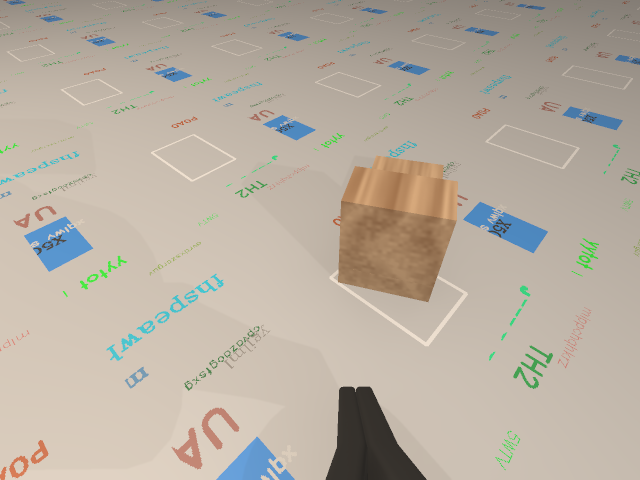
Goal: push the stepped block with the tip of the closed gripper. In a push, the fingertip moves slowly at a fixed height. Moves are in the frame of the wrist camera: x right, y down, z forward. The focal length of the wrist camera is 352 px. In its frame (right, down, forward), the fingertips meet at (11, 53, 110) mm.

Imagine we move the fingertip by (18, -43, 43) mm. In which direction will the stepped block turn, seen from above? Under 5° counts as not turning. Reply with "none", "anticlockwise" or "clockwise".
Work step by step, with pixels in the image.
The push goes from (355, 409) to (387, 262).
In the image, it goes mostly up.
The center of mass is at (396, 220). Projected to the push's height, it's at (394, 229).
The push's line passes through the center of mass.
Pushing up, through the center of mass, slides it with almost no turn.
Answer: none

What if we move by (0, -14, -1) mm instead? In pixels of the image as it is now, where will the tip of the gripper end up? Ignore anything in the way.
(356, 364)
